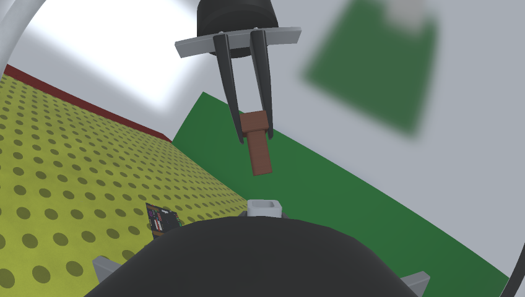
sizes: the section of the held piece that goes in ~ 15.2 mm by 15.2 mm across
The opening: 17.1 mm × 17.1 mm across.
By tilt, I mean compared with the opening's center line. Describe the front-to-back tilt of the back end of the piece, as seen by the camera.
Leaning away from the camera
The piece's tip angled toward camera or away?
toward
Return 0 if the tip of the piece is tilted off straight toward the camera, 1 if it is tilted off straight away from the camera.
0
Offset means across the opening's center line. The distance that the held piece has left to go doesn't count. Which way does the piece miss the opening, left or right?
left
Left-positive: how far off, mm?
1.3 mm
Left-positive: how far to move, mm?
-1.3 mm
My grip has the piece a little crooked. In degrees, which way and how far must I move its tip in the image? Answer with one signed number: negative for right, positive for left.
13°
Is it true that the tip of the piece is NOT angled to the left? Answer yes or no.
yes
